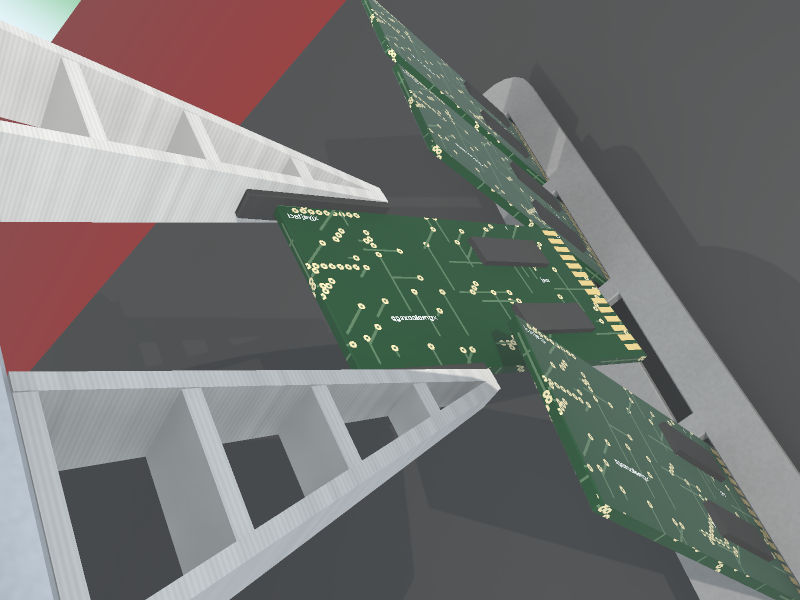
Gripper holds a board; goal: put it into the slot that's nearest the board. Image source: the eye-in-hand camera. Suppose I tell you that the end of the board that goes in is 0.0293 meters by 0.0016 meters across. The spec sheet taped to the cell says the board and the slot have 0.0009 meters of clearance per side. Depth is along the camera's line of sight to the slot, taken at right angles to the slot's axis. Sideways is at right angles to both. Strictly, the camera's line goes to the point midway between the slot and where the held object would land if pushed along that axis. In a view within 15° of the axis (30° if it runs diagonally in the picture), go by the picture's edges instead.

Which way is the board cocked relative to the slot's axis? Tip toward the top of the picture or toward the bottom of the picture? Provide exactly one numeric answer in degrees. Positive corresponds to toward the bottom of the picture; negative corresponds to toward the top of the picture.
-21.8
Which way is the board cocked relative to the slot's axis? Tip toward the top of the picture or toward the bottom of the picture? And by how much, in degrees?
Up, 21.8°
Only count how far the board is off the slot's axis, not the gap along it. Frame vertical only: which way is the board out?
Toward the top
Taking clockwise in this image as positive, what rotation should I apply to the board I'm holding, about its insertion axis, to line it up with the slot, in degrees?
-1.8°
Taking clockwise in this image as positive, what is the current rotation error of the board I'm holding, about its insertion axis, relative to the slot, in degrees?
+1.8°
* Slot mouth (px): (644, 353)
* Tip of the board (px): (595, 292)
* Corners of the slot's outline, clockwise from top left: (604, 303), (618, 293), (691, 412), (675, 423)
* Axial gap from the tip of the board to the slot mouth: 20 mm
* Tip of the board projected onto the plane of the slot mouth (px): (654, 337)
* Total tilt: 24.6°
